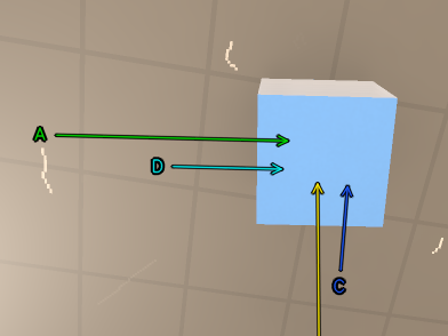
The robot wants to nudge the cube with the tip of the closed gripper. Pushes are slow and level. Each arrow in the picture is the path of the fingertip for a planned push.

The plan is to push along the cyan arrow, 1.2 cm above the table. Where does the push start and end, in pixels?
From (172, 166) to (281, 169)

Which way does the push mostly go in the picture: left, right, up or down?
right

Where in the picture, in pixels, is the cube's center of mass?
(318, 148)

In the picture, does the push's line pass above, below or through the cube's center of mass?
Below it

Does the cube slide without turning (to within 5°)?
No
